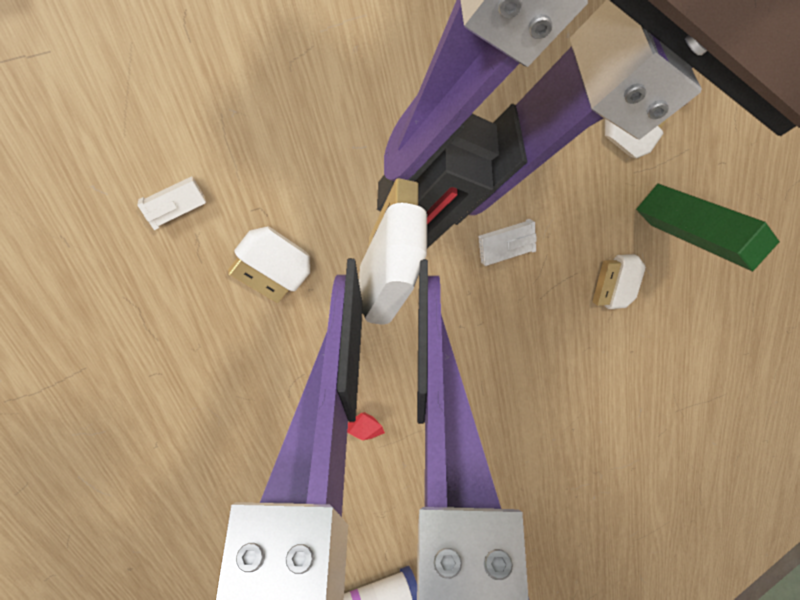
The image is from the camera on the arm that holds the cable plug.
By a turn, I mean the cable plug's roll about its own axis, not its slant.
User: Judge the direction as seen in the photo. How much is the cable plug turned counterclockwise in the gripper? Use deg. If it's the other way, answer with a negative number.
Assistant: -18.1
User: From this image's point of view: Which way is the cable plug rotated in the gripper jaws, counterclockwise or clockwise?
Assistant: Clockwise
